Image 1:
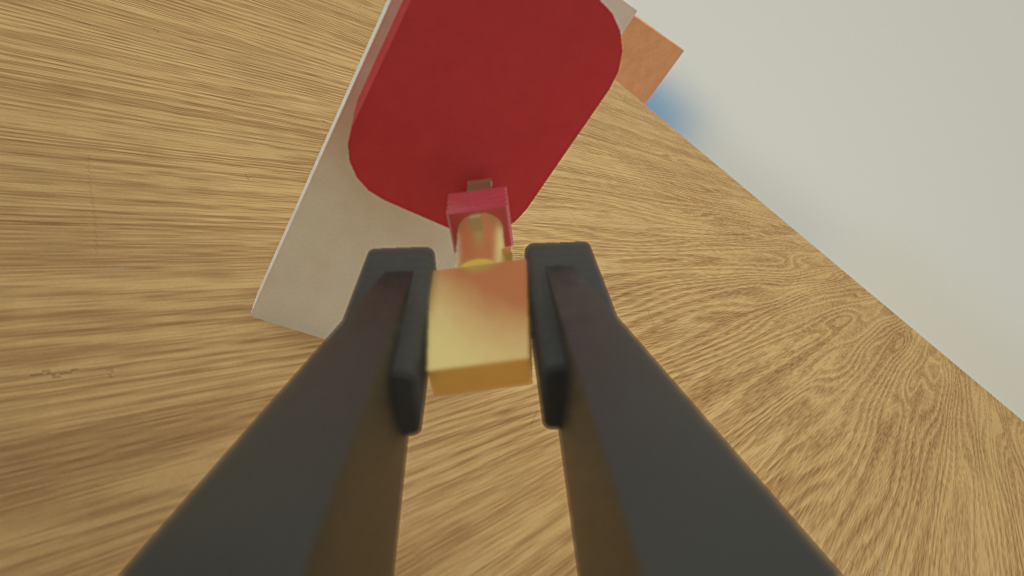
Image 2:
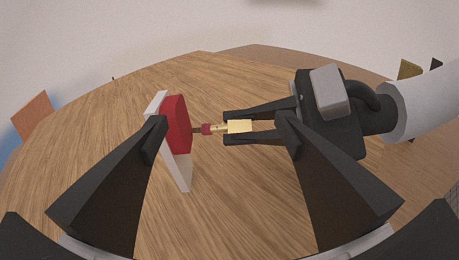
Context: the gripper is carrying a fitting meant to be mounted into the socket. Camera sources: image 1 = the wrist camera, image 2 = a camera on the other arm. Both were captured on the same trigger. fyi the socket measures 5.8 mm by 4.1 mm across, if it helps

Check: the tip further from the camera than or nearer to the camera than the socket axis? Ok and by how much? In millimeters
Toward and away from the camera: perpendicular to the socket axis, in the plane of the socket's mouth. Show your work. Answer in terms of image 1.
Image 1: tip at [480, 186], socket at [476, 210]
Image 2: tip at [191, 130], socket at [191, 133]
Let g be the gap along the axis, d the offset away from image 1's camera, and s the offset to the right in image 1
s ≈ 1.9 mm
In image 1 it looks -4.9 mm out along the axis: 0.51 g + 0.86 d - 0.01 s = -4.9
In image 2 it looks 0.0 mm out along the axis: 0.97 g + 0.23 d + 0.05 s = 0.0
Solving: g = 1.5 mm, d = -6.5 mm
Answer: Nearer, 6.5 mm
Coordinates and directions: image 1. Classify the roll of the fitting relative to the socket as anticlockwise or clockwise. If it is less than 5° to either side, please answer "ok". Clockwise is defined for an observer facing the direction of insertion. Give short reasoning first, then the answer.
Across its tip, its midline runs from [468, 188] to [491, 185]
Matched to the socket, that would run from [470, 181] to [490, 192]
So it's rolled about 38° anticlockwise
Answer: Anticlockwise
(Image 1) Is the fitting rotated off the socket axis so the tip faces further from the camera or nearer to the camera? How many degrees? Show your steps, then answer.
If it were straight, the fitting would be seen about 29° from end-on
It's seen about 20° from end-on
Its back end leans 29 - 20 = 9° nearer to the camera, so its tip points further from the camera
Answer: Further, 9°
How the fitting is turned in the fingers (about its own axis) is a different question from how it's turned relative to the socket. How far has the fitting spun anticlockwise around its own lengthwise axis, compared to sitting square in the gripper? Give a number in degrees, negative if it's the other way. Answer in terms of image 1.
6
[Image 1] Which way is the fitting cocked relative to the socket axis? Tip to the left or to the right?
Right
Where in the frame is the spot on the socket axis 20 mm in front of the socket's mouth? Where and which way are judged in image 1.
[485, 260]
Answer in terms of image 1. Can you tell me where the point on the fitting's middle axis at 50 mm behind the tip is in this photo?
[480, 308]
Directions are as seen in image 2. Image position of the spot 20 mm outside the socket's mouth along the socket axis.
[208, 131]
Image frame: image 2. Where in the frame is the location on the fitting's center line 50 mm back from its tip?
[236, 126]
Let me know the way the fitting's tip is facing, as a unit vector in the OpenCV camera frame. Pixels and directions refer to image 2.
[-0.98, 0.09, 0.17]
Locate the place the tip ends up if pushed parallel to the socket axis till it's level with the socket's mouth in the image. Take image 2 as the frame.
[189, 130]
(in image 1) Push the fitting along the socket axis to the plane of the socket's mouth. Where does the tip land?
[479, 183]
